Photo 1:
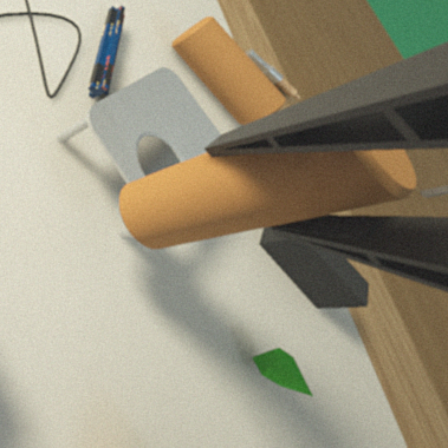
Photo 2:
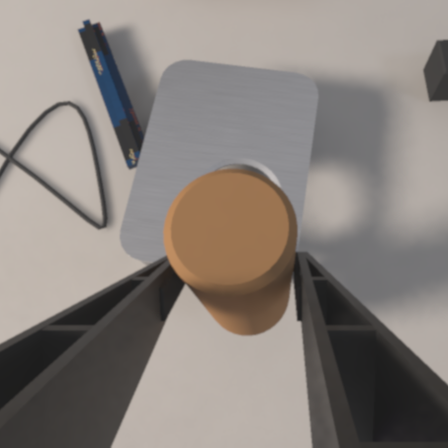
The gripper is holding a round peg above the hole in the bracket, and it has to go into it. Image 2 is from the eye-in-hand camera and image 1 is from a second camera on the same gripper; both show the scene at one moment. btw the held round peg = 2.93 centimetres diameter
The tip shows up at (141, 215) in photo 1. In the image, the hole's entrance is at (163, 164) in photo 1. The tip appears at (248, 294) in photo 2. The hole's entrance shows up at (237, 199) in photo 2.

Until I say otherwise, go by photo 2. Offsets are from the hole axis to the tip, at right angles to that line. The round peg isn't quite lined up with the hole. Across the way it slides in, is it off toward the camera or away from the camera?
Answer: toward
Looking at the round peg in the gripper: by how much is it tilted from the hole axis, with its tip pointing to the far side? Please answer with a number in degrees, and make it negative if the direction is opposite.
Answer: -1
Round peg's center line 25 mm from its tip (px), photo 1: (198, 199)
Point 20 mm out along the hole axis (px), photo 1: (204, 148)
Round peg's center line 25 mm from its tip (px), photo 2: (244, 278)
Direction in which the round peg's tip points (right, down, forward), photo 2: [0.00, 0.38, 0.93]
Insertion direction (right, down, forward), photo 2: [0.00, 0.35, 0.94]
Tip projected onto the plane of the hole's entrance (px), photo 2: (248, 294)
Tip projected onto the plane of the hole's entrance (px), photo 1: (140, 216)
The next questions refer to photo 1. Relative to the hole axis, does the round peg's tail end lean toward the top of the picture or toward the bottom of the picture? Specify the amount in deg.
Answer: 0°
